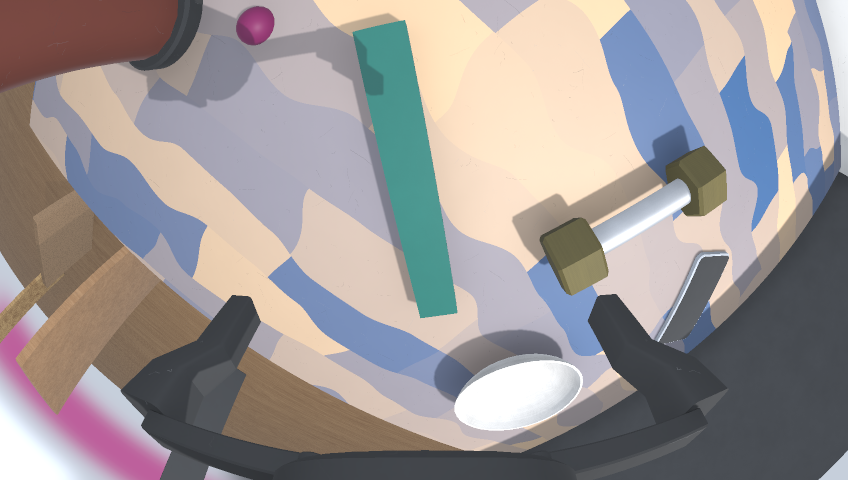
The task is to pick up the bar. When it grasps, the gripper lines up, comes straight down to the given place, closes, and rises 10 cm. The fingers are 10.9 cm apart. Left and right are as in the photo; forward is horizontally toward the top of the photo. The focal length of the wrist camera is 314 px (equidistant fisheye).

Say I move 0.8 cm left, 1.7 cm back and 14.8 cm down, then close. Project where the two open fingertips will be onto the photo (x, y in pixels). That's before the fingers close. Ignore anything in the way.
(340, 192) and (487, 191)

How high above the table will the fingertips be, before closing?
0.9 cm

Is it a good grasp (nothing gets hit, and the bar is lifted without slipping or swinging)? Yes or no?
Yes

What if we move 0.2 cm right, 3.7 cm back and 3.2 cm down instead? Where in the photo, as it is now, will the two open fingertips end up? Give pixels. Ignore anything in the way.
(310, 324) and (543, 323)

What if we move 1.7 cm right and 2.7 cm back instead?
(321, 368) and (605, 357)

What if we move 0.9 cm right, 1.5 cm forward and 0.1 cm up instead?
(266, 274) and (631, 270)

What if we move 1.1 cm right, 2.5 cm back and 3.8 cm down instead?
(327, 298) and (564, 295)

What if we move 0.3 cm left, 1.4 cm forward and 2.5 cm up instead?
(193, 333) and (635, 335)

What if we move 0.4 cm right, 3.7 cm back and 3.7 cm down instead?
(317, 318) and (545, 317)

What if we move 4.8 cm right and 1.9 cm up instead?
(398, 370) and (715, 330)
